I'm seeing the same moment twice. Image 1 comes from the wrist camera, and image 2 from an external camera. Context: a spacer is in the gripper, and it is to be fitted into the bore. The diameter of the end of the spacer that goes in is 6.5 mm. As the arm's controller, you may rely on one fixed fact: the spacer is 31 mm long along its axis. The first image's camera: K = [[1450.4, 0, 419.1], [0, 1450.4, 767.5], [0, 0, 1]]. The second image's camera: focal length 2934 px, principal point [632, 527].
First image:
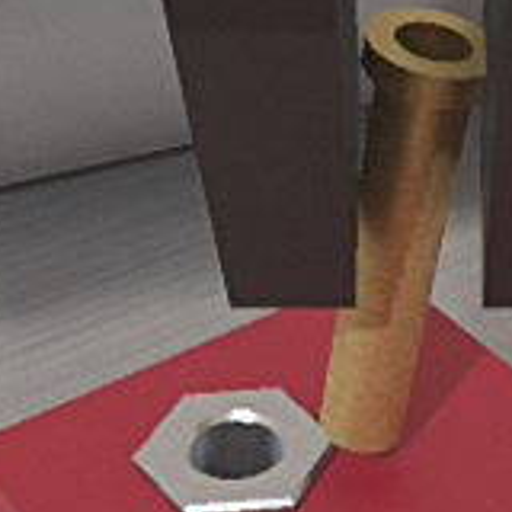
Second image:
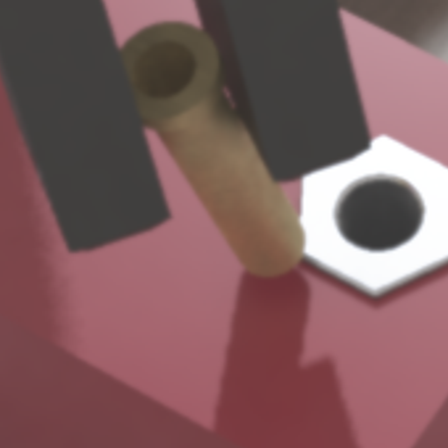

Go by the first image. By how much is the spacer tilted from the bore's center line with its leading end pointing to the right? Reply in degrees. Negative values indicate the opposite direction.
-10
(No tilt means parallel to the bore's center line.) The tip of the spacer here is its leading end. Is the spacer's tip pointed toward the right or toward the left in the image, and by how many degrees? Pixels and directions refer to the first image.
Toward the left, 10°
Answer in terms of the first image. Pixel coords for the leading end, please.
[360, 425]
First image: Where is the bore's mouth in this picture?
[235, 444]
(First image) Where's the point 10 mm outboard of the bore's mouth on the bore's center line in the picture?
[222, 339]
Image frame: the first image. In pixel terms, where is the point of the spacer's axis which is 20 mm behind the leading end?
[404, 196]
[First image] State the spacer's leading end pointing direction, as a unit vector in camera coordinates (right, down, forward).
[-0.18, 0.60, 0.78]
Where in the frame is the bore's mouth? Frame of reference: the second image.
[379, 212]
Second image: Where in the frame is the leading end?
[271, 243]
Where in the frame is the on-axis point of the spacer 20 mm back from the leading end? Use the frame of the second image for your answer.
[204, 134]
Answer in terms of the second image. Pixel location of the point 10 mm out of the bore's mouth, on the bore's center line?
[371, 151]
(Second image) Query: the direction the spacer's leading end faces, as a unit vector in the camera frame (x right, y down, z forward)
[0.16, 0.35, 0.92]
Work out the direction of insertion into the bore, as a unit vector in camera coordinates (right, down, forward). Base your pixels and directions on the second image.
[-0.01, 0.43, 0.91]
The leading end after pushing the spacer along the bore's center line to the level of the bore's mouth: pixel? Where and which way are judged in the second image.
[273, 252]
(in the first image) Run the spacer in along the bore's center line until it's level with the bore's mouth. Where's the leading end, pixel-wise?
[361, 441]
